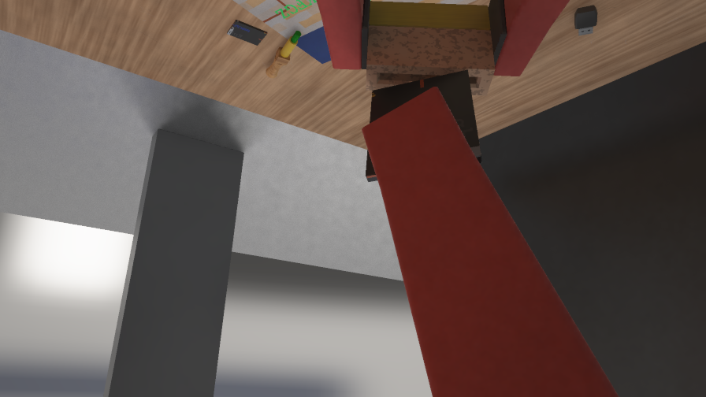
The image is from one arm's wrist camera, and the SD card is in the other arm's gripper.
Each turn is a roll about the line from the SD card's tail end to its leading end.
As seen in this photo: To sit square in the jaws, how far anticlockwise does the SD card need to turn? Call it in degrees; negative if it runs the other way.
+10.6
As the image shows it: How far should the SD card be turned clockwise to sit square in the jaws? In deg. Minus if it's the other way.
-10.6
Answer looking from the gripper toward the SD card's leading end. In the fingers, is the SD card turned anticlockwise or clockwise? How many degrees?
Clockwise, 10.6 degrees
